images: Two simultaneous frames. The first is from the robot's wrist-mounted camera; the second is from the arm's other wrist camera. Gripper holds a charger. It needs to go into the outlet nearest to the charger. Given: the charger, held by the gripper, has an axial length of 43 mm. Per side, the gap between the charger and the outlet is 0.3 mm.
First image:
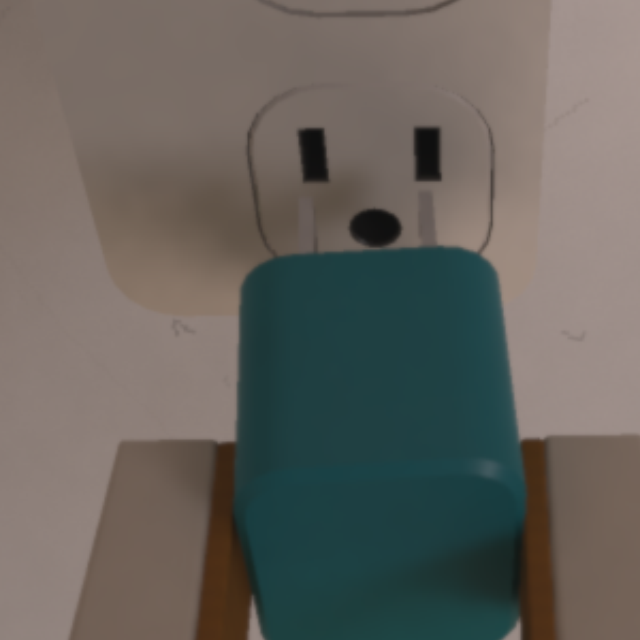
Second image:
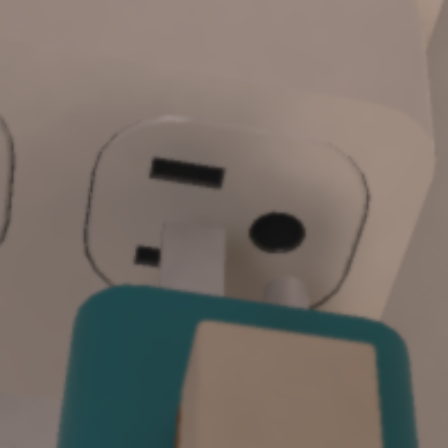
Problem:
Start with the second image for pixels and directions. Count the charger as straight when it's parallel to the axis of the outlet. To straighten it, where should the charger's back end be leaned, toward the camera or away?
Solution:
It should be leaned away from the camera.
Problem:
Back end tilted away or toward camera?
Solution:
toward
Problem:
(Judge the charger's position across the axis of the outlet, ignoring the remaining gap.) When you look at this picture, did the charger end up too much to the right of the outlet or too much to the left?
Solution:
right
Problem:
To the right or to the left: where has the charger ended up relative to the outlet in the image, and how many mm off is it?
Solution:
To the right, 0.9 mm
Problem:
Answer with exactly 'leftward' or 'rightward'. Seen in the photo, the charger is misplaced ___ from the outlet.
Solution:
rightward
